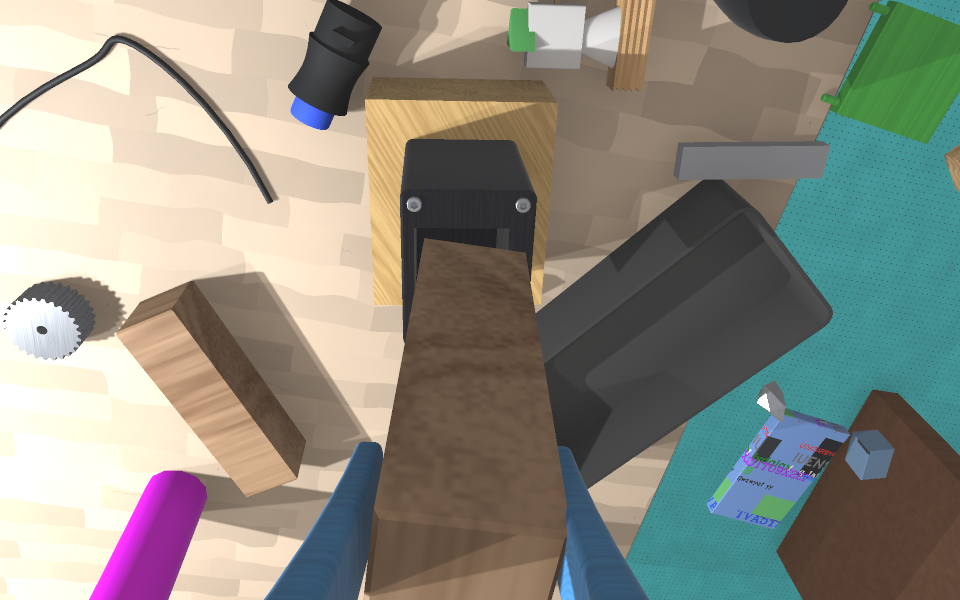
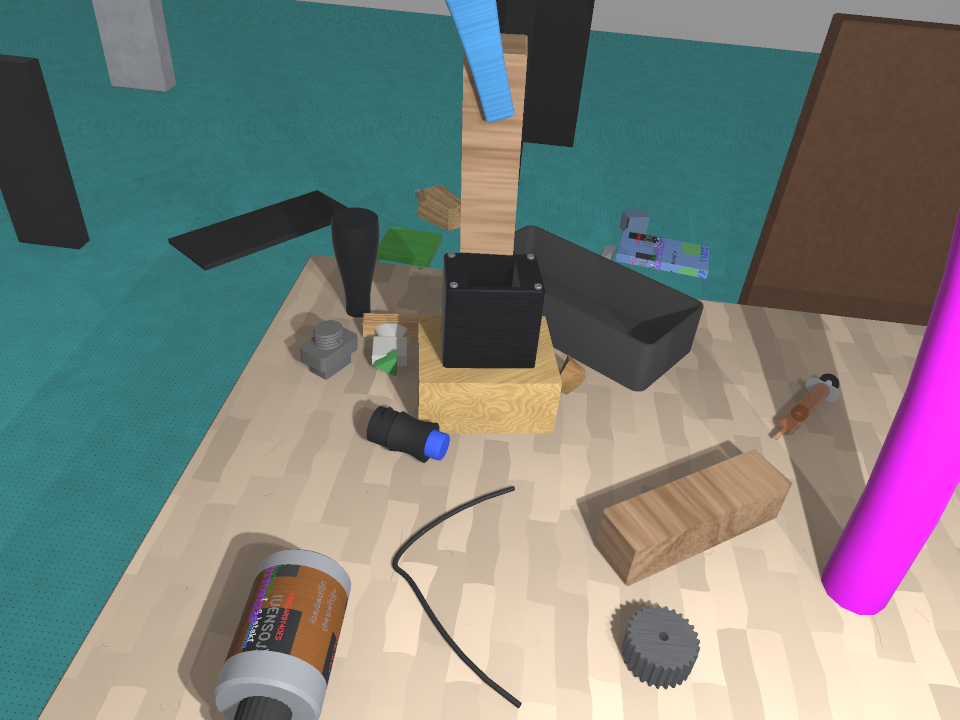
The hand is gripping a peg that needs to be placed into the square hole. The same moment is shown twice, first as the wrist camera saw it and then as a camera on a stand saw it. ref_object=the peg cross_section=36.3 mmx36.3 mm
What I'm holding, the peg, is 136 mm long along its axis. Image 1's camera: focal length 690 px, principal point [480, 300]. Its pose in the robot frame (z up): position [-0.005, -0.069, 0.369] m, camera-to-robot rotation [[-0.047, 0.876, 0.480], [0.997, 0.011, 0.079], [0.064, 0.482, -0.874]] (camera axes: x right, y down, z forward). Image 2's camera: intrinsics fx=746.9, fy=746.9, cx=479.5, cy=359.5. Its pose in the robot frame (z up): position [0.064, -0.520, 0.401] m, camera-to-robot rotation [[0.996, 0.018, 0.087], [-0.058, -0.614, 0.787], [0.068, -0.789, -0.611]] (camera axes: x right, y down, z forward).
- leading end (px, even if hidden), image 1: [467, 289]
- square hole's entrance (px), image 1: [460, 271]
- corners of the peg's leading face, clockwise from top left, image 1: [427, 240], [521, 254], [505, 335], [416, 323]
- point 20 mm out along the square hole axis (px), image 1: [463, 294]
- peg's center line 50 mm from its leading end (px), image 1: [465, 360]
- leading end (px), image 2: [487, 240]
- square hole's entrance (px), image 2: [492, 272]
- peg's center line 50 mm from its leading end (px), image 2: [490, 176]
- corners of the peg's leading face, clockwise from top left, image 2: [465, 226], [512, 229], [511, 255], [462, 252]
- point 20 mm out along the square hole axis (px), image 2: [494, 248]
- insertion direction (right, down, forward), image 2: [-0.07, 0.79, 0.61]
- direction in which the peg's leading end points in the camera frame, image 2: [-0.03, 0.75, 0.66]
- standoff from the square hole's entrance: 25 mm
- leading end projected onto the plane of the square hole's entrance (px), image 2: [485, 271]
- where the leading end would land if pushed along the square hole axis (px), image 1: [464, 259]
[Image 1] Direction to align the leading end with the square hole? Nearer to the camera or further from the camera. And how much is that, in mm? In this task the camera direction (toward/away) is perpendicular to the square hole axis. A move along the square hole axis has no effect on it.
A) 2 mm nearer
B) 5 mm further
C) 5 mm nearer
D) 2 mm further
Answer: B
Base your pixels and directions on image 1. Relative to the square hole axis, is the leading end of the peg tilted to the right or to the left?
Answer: right
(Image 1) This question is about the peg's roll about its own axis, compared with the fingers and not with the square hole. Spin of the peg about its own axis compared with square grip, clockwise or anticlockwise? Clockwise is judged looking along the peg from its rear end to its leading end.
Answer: clockwise
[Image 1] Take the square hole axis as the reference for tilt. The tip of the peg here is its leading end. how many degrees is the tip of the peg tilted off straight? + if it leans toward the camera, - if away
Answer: -3°
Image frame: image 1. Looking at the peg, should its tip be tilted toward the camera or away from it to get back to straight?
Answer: toward
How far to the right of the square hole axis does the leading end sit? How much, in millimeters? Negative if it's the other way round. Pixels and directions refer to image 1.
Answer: +2
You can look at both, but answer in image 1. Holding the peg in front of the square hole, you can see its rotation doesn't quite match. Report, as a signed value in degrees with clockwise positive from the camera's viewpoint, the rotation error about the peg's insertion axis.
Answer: +7 degrees
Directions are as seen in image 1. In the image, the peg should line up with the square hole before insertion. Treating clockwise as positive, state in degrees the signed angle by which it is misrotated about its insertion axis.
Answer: +7°
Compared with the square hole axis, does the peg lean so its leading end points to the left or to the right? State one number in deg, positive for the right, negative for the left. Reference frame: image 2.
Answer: +2
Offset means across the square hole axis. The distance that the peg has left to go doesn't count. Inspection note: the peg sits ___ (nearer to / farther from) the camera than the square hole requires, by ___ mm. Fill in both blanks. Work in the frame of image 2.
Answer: Farther from, 1 mm
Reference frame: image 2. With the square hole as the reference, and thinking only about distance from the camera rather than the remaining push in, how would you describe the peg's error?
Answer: Further from the camera than the target
